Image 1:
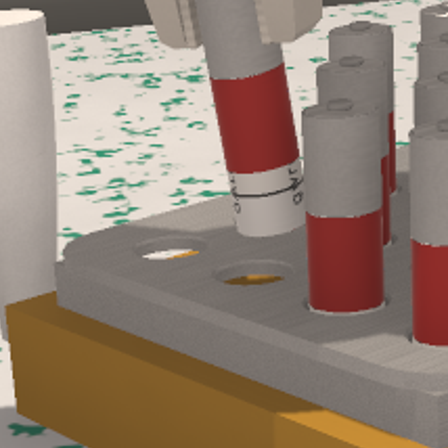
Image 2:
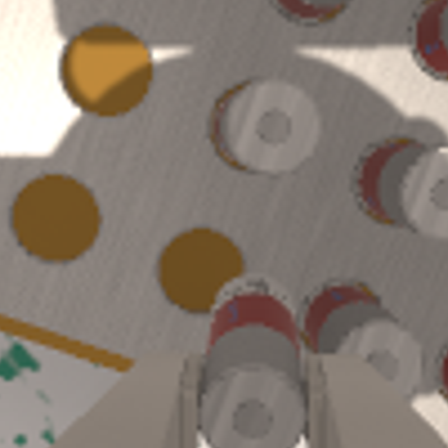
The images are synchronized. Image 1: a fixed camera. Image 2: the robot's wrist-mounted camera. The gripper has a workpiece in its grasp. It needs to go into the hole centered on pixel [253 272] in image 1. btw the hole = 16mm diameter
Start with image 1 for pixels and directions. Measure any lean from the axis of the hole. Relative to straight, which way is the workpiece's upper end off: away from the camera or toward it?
Its upper end is off toward the camera.

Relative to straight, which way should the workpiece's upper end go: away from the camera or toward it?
Its upper end should go away from the camera.

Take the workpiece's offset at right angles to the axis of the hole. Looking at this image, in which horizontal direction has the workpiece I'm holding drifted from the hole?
To the right.

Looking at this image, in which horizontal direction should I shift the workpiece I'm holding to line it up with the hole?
To the left.

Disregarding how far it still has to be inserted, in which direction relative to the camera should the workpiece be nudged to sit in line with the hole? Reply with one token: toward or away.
away

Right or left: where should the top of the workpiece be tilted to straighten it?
right
